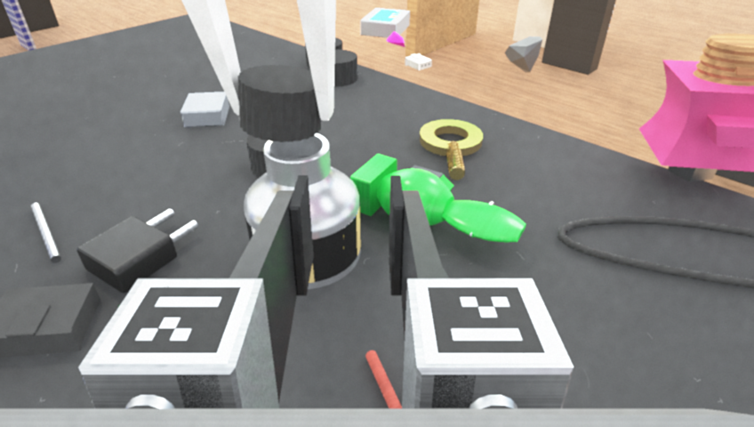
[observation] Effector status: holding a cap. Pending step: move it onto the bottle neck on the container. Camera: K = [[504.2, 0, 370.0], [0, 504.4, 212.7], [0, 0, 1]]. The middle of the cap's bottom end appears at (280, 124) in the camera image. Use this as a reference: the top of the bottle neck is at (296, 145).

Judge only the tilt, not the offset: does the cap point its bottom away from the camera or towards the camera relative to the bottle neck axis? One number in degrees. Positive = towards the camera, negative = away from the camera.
2
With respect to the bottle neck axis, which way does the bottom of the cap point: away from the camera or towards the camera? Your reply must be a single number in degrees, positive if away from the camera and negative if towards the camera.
-2
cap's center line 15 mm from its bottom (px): (281, 91)
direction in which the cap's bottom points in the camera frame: [-0.10, 0.83, 0.54]
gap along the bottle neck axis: 9.3 mm
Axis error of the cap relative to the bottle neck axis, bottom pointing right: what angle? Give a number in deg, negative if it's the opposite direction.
-7
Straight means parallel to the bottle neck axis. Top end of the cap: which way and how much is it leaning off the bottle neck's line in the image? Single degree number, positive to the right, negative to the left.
7°
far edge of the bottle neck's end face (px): (294, 131)
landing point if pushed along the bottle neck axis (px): (283, 143)
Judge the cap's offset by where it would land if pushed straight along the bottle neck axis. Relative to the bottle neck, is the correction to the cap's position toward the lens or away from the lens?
Toward the lens
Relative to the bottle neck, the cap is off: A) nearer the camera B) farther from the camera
B
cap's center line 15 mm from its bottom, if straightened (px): (276, 91)
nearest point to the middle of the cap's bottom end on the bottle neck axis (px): (294, 126)
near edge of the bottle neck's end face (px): (298, 161)
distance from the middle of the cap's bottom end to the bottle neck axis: 6.2 mm
